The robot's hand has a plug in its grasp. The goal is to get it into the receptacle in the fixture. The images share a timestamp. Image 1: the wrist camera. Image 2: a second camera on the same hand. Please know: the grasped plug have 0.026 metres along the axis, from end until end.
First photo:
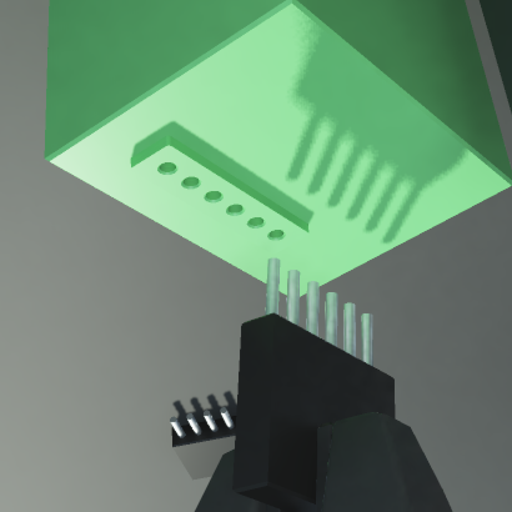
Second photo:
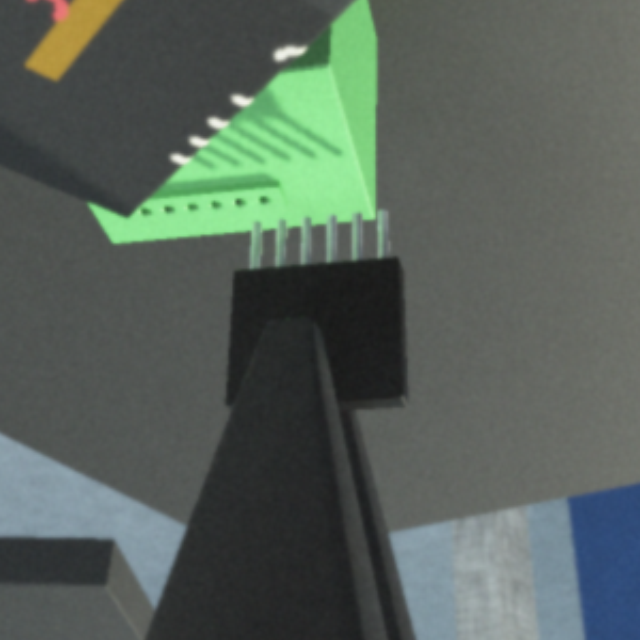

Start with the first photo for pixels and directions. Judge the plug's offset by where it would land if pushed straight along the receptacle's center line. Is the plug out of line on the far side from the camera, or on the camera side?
On the far side from the camera, 13.7 mm.
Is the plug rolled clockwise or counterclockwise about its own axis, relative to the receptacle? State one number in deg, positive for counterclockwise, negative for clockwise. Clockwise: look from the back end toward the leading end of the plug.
0
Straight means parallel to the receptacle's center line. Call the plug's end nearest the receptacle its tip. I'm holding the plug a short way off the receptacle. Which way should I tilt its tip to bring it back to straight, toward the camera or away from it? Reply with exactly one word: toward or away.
away
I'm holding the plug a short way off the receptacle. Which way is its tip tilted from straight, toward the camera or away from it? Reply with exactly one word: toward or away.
toward
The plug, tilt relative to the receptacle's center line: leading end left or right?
Right
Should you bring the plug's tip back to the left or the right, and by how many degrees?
The left, 8°
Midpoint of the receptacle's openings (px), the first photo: (224, 203)
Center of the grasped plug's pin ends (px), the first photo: (322, 289)
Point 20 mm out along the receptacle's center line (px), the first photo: (239, 369)
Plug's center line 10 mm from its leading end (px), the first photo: (321, 371)
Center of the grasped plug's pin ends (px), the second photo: (319, 217)
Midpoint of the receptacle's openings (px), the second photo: (204, 206)
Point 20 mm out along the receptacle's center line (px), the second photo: (185, 332)
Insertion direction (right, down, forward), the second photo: [0.03, -0.74, 0.67]
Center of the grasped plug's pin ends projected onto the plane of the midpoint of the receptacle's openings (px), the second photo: (320, 196)
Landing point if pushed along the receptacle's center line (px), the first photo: (318, 262)
